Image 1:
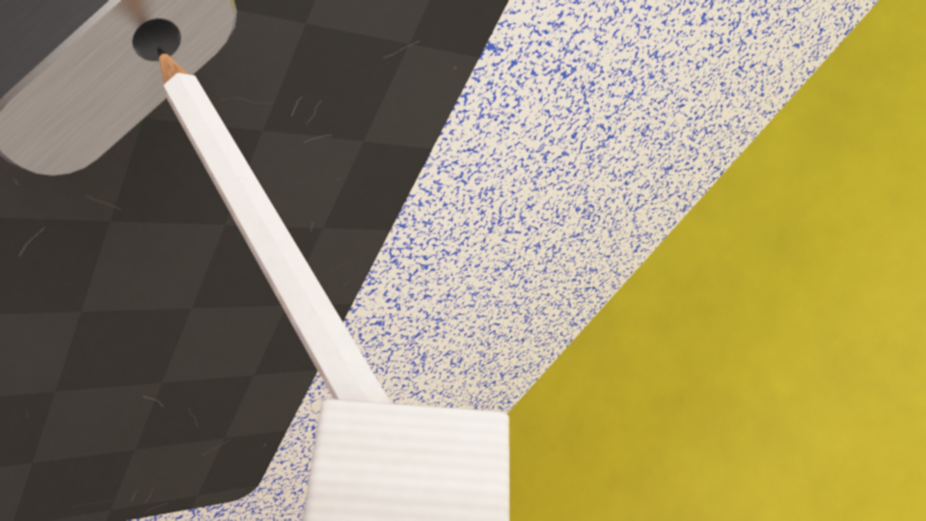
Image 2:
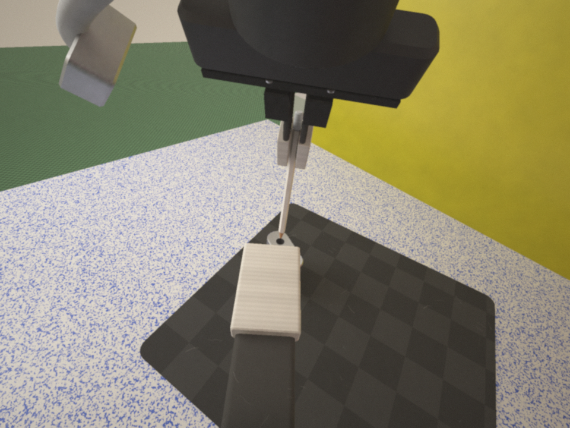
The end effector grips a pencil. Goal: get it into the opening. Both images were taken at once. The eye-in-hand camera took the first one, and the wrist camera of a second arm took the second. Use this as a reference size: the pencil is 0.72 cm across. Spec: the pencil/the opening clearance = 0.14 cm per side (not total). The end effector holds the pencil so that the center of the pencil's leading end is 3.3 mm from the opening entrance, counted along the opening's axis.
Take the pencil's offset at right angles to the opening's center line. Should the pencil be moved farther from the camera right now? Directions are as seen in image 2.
Yes
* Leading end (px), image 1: x=158, y=49
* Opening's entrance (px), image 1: x=157, y=40
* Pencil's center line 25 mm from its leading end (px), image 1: x=199, y=119
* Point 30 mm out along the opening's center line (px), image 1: x=205, y=123
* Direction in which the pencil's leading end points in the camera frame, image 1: [-0.49, -0.66, 0.57]
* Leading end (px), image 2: x=280, y=239
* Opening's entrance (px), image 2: x=280, y=241
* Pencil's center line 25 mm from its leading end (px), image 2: x=282, y=224
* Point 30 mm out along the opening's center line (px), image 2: x=283, y=222
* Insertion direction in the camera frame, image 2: [-0.11, 0.75, 0.66]
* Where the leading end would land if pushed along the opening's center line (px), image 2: x=280, y=241
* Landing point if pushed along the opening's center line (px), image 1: x=153, y=40
